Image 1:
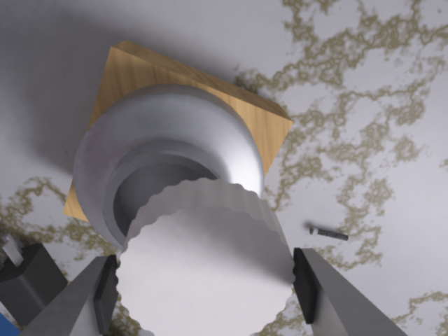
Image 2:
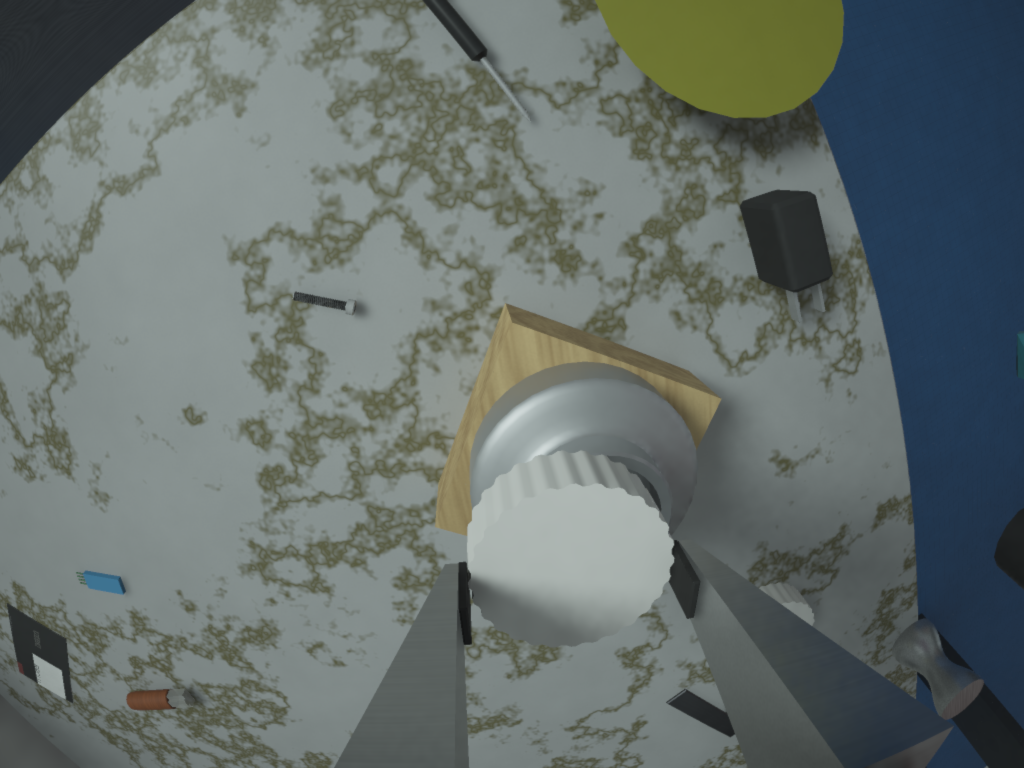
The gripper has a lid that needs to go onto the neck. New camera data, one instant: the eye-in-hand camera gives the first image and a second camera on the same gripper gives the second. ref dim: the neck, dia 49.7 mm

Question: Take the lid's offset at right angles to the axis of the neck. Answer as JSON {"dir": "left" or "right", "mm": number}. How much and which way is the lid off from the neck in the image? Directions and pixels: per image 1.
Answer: {"dir": "right", "mm": 15.3}
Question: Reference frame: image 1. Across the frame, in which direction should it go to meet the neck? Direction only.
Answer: left
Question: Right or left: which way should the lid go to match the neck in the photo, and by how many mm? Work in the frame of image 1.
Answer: Left, 15.3 mm
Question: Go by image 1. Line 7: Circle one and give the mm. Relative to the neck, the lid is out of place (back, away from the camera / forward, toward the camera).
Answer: Back, away from the camera, 5.1 mm
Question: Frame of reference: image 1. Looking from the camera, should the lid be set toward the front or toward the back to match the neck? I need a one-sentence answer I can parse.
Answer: It should be set toward the front.
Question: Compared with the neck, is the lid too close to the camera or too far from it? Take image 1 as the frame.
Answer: Too far
